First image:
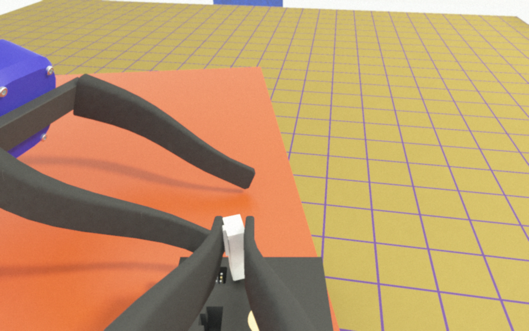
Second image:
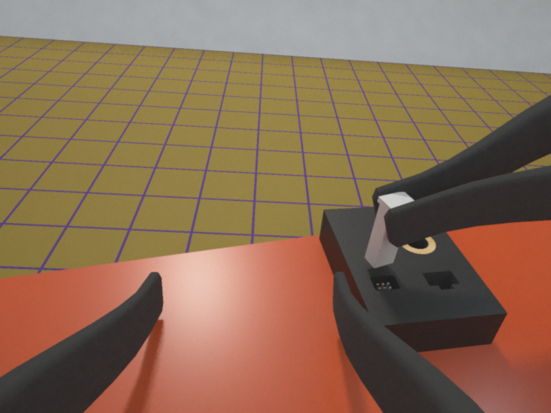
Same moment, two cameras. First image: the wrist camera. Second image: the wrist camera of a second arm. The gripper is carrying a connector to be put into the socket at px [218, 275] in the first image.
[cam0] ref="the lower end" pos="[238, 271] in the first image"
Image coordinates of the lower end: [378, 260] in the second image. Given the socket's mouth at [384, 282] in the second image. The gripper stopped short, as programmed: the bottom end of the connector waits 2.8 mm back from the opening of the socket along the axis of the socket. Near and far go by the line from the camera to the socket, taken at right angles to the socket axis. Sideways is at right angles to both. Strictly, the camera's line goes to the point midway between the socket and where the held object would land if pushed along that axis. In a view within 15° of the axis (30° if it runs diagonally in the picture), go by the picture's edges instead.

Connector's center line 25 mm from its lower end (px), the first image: [234, 229]
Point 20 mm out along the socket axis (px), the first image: [215, 242]
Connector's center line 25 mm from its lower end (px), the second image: [395, 205]
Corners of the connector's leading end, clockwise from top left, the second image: [363, 257], [383, 251], [393, 263], [373, 268]
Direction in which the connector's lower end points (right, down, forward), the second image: [-0.10, 0.79, 0.60]
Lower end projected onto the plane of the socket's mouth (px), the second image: [377, 265]
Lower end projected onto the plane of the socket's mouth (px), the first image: [238, 275]

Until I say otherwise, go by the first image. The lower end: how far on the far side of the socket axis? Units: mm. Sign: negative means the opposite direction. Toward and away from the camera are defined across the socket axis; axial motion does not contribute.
-1.6

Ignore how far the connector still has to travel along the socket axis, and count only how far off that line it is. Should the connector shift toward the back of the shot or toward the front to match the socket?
Toward the back

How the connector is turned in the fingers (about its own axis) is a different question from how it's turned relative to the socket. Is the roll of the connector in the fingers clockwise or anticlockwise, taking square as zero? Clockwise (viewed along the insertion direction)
Anticlockwise

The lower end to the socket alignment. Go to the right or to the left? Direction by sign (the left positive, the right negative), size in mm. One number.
8.7

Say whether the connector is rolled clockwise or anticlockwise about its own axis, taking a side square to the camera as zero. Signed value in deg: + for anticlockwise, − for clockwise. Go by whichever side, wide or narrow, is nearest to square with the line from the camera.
8

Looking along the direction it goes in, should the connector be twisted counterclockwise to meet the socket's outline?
No.

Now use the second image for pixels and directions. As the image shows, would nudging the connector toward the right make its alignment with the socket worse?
No

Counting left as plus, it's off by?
4.1 mm
